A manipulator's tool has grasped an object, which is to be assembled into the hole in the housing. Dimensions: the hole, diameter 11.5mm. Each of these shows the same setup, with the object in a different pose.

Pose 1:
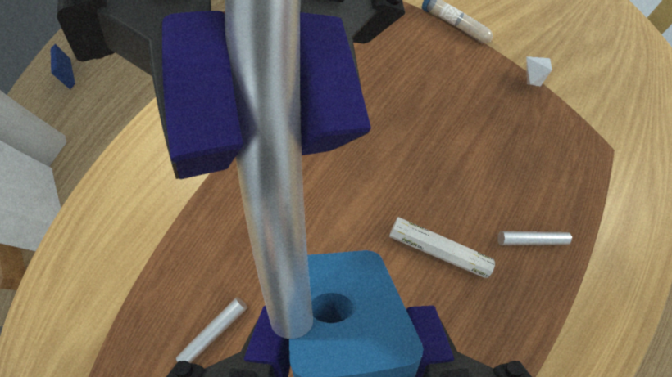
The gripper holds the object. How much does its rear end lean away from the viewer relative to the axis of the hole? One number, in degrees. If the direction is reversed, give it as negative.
-6.6

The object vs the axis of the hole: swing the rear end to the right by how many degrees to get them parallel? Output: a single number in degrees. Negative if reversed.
0.0

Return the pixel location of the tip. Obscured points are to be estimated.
(291, 321)

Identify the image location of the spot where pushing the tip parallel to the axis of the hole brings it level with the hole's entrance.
(292, 323)

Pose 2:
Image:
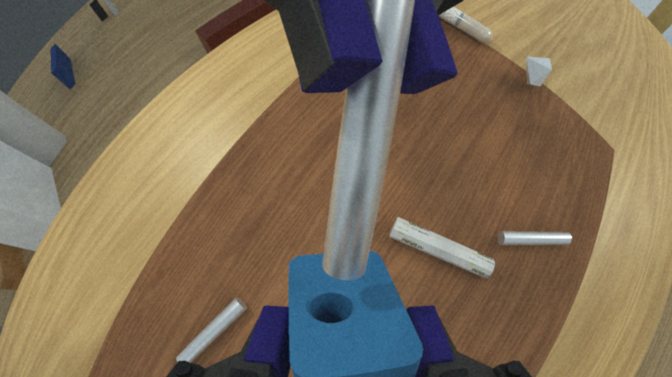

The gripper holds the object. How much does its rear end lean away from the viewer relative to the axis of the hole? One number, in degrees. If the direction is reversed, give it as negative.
2.1

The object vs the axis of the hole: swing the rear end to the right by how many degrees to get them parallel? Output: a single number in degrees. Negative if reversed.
-7.7

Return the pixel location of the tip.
(343, 267)

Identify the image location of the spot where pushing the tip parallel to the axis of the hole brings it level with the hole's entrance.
(343, 302)

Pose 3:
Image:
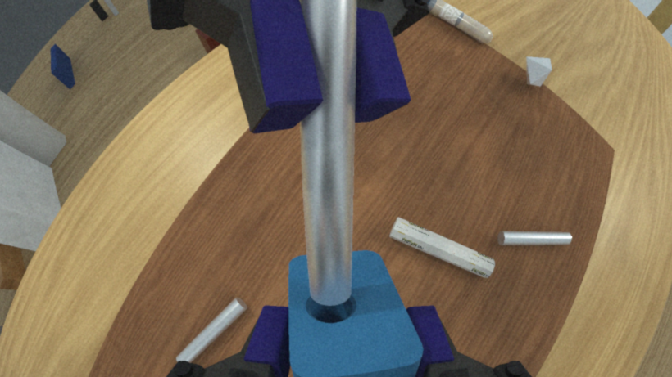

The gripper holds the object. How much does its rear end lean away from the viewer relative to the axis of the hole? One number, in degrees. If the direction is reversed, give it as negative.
0.0

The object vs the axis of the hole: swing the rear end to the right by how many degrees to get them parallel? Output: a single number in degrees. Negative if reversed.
0.0

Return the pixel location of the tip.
(330, 291)

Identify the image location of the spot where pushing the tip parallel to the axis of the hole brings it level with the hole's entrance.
(331, 304)

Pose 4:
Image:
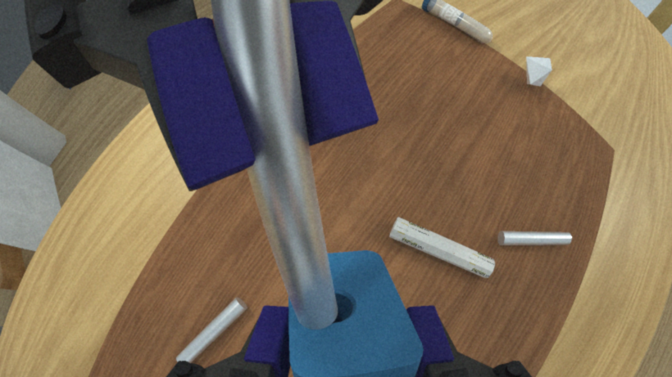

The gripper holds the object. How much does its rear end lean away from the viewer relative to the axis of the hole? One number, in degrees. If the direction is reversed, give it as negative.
-10.2

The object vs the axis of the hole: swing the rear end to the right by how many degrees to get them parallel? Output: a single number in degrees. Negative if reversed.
6.3

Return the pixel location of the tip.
(317, 311)

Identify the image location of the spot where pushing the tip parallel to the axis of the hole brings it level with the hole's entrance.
(317, 315)

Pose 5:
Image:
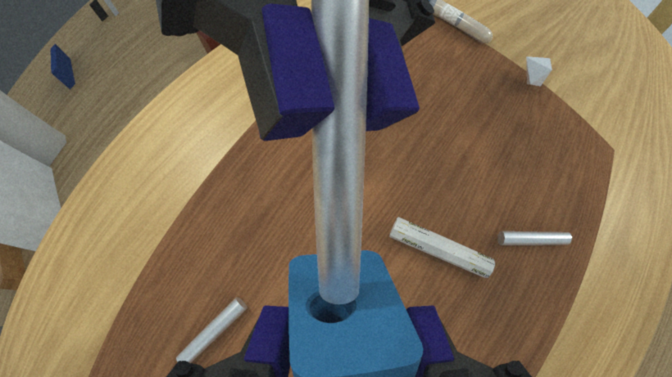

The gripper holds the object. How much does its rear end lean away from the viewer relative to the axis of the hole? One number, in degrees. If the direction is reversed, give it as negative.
-2.3

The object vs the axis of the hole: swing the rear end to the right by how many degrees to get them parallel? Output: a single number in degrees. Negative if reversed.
0.0

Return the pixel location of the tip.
(339, 290)

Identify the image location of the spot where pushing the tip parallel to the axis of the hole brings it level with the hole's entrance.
(339, 299)

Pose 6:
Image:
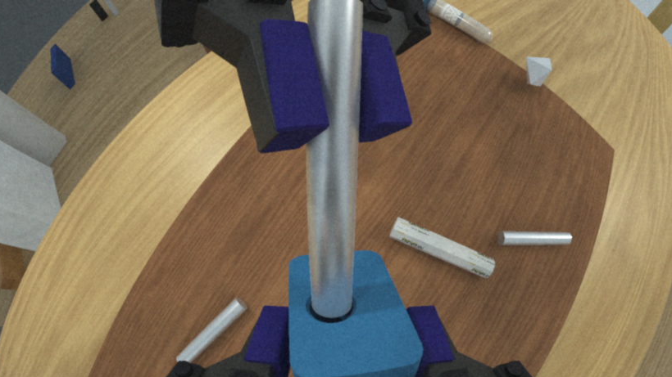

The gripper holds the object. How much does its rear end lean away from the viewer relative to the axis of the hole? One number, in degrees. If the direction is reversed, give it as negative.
1.6

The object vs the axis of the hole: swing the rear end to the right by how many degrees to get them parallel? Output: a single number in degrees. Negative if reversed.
-1.0

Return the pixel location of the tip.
(331, 303)

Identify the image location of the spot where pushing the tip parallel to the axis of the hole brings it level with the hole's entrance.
(331, 304)

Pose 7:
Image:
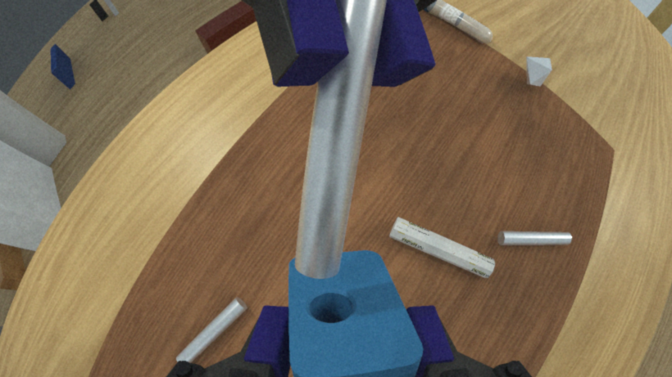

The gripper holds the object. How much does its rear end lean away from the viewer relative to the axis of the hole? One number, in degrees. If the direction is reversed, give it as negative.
5.0

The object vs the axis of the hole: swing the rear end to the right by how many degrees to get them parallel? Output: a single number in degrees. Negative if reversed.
-9.1

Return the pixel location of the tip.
(317, 266)

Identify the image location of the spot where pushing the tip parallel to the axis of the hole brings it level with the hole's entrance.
(319, 307)

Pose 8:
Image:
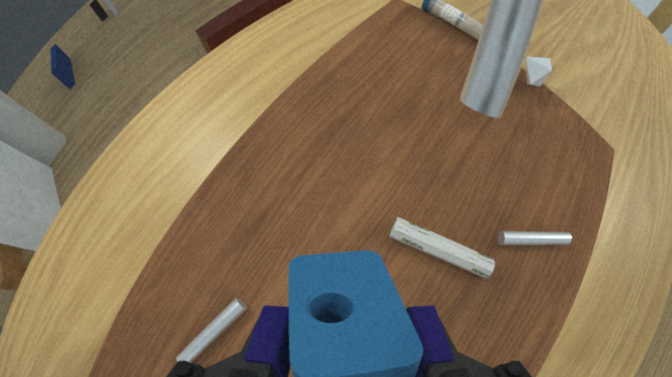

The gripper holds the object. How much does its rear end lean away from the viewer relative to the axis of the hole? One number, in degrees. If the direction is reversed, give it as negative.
-15.3

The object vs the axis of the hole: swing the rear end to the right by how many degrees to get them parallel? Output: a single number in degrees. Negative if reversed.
-11.6

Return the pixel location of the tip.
(480, 106)

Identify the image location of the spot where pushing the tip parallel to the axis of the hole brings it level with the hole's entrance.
(447, 286)
